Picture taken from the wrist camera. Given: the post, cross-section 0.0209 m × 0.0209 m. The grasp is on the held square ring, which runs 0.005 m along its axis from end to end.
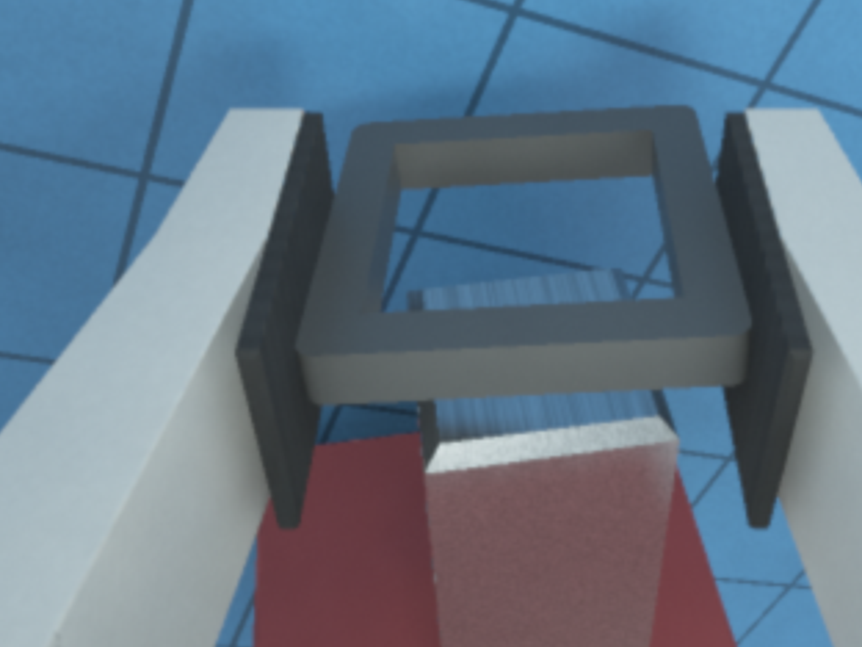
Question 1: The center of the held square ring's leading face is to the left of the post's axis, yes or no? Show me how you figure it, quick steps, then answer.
Leading end at (526, 260), post at (532, 348)
Gap along the axis ≈ 3.5 mm
Pushed straight on, it lands at (526, 288)
Its miss has a component of 7.1 px to the left
Scale that way ≈ 11.07 px/mm
Offset = 7.1 / 11.07 = 0.6 mm
Answer: yes
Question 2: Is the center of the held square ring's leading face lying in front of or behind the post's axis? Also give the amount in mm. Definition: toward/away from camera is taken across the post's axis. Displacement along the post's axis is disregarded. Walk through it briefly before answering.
Leading end at (526, 260), post at (532, 348)
Gap along the axis ≈ 3.5 mm
Pushed straight on, it lands at (526, 288)
Its miss has a component of 60.2 px away from the viewer
Scale that way ≈ 7.98 px/mm
Offset = 60.2 / 7.98 = 7.5 mm
Answer: behind, 7.5 mm
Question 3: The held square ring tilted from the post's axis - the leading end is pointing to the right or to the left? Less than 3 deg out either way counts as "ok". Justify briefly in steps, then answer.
Leading end at (526, 260)
10 mm back along its center line: (518, 168)
If it were straight, that would be at (526, 173)
The difference has a component of 8.0 px to the left
At about 11.71 px/mm, that's 8.0 / 11.71 = 0.7 mm
Its tail end leans asin(0.7 / 10) = 4° that way, so its leading end points to the right
Answer: right
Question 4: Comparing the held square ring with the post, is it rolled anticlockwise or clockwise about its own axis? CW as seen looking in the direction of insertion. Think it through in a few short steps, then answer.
Across its leading end, its midline runs from (337, 270) to (717, 250)
Matched to the post, that would run from (335, 289) to (711, 232)
So it's rolled about 9° clockwise
Answer: clockwise
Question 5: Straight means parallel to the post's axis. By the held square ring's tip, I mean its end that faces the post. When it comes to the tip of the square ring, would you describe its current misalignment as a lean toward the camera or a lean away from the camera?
Toward
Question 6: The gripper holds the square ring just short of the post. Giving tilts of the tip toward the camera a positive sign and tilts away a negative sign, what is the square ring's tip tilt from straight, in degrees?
+5°
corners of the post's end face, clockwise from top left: (421, 289), (610, 268), (658, 416), (440, 444)
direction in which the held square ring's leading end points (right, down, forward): [0.07, 0.83, 0.56]
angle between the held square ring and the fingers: 95 deg
